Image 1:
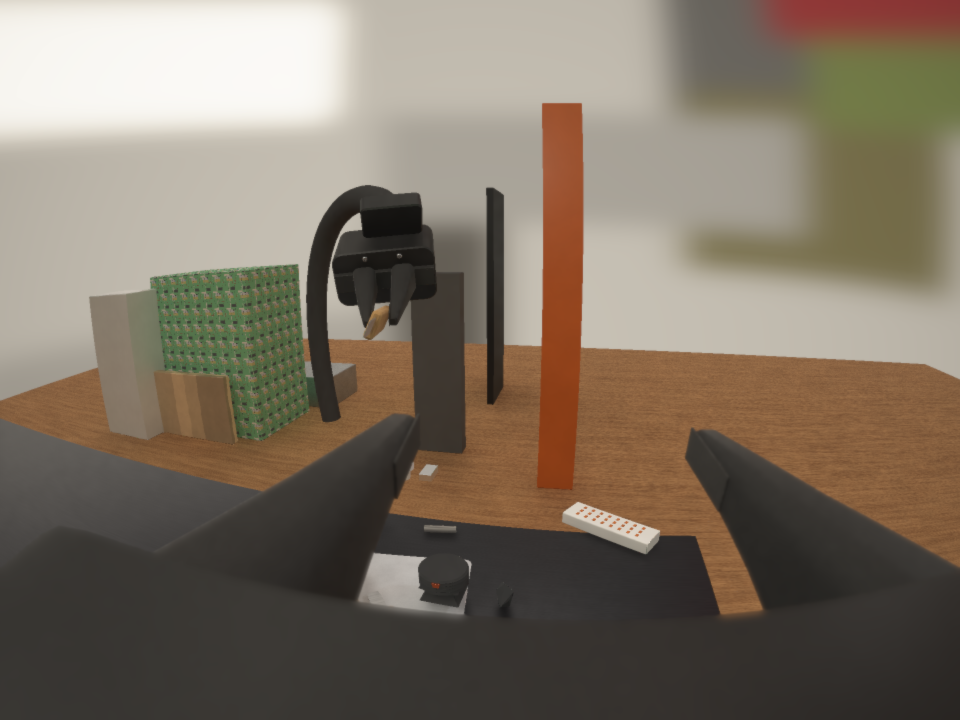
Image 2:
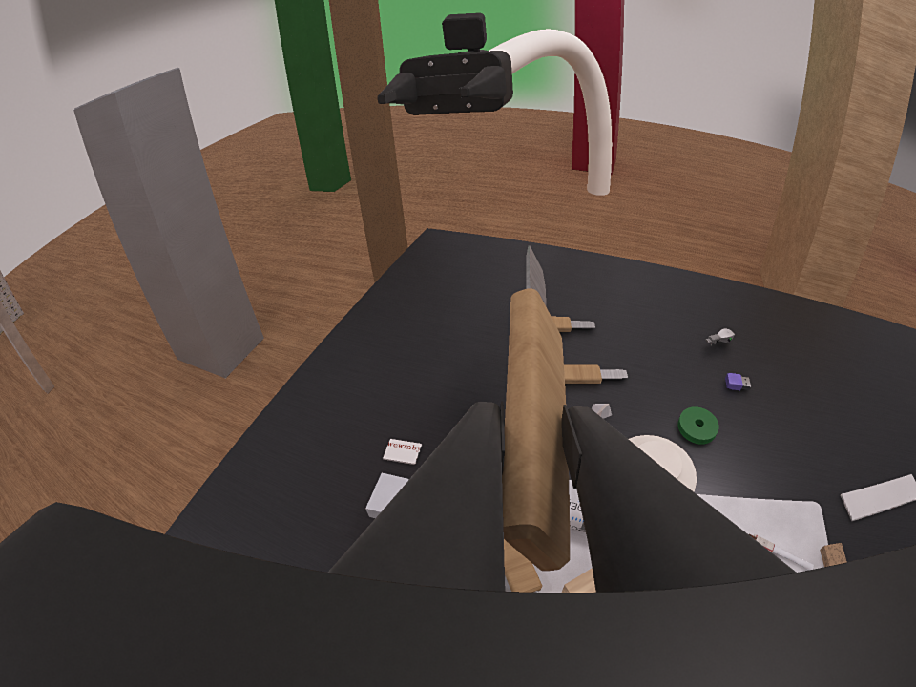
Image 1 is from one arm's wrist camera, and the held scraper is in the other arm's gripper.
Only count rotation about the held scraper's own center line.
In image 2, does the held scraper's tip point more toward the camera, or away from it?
Away

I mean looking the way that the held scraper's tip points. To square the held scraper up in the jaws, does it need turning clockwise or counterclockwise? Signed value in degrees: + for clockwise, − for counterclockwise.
+29

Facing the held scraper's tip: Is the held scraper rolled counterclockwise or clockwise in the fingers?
Clockwise
